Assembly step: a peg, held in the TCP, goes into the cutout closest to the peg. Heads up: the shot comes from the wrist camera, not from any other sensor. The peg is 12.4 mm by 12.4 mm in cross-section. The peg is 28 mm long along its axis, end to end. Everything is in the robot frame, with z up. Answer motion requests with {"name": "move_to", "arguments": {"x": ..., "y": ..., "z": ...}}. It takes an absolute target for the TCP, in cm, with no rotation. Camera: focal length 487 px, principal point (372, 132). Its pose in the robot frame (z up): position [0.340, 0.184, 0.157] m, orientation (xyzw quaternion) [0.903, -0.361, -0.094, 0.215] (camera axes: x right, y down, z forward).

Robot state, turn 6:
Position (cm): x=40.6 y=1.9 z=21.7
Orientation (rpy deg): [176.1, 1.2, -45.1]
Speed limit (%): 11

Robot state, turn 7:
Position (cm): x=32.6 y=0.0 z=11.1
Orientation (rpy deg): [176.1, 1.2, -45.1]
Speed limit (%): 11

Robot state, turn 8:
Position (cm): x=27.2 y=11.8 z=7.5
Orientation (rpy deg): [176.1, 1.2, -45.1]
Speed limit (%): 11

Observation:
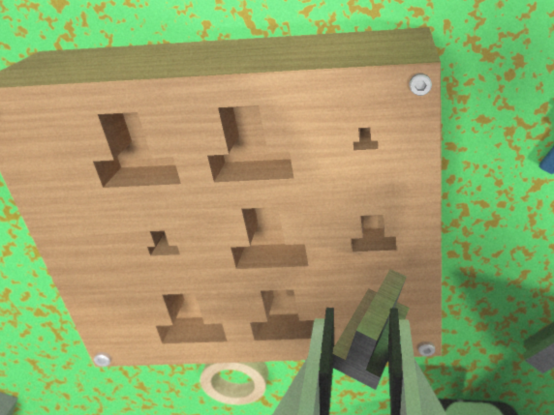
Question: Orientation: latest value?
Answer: [176.1, 1.2, -45.1]
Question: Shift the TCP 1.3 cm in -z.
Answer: {"name": "move_to", "arguments": {"x": 27.2, "y": 11.8, "z": 6.2}}
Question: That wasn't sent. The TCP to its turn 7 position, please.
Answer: {"name": "move_to", "arguments": {"x": 32.6, "y": 0.0, "z": 11.1}}
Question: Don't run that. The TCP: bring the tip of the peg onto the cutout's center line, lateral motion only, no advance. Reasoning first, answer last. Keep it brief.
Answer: Now at x=27.2 y=11.8 z=7.5
Move by x=-0.3 y=0.5 z=0.0
x: 27.2 - 0.3 = 26.9
y: 11.8 + 0.5 = 12.3
z: 7.5 + 0.0 = 7.5
Final answer: {"name": "move_to", "arguments": {"x": 26.9, "y": 12.3, "z": 7.5}}
